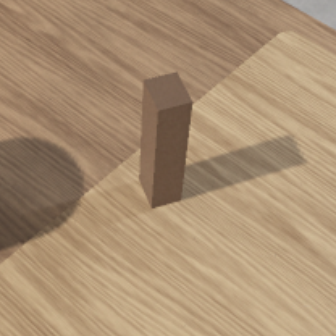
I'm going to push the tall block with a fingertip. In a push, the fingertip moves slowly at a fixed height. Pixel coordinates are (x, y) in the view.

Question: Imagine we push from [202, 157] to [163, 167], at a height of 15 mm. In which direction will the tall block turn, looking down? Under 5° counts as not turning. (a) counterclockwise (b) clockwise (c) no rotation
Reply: a
